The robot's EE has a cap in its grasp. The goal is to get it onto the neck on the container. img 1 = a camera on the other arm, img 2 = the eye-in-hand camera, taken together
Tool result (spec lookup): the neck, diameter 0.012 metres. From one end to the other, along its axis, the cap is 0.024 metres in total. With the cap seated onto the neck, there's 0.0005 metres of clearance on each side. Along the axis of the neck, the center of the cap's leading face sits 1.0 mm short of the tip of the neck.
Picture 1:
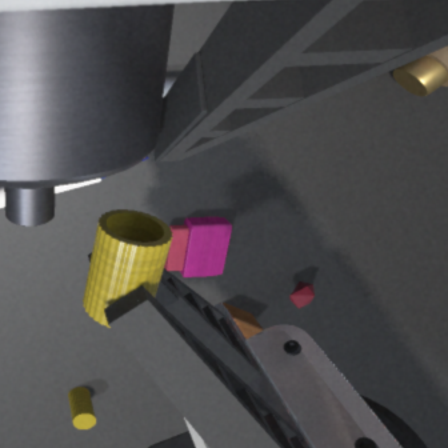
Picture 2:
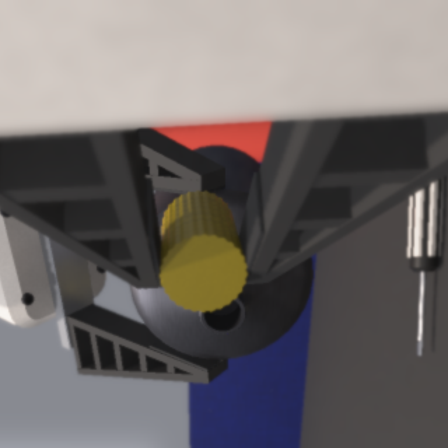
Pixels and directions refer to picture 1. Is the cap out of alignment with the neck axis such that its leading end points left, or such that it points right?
Right
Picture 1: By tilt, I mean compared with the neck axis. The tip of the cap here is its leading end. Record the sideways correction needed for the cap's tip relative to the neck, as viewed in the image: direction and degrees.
Left, 5.9°
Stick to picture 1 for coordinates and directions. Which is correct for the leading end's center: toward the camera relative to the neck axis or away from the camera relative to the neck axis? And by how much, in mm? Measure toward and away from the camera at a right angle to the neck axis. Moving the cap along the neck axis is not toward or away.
Toward, 1.5 mm
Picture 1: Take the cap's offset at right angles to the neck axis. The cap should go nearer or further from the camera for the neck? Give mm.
Further, 1.5 mm.
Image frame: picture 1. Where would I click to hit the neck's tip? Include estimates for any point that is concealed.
[29, 214]
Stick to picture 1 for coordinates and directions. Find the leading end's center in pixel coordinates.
[134, 226]
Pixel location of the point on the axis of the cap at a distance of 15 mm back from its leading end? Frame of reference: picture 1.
[122, 278]
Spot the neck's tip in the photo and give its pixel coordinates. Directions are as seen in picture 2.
[222, 314]
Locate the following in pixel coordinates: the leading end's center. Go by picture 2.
[197, 226]
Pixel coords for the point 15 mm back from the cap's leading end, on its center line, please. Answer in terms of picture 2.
[201, 254]
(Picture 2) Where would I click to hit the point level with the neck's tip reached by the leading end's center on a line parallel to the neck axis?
[197, 224]
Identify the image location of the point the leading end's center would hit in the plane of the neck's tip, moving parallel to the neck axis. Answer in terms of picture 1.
[135, 223]
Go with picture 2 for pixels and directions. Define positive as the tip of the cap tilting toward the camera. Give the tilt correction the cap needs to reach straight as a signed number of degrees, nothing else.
-5.6
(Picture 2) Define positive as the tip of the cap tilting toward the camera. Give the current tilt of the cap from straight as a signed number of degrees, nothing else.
5.6
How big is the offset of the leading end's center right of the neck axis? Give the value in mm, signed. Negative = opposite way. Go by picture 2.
-5.1
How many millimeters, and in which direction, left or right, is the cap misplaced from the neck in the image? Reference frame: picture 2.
5.1 mm, left
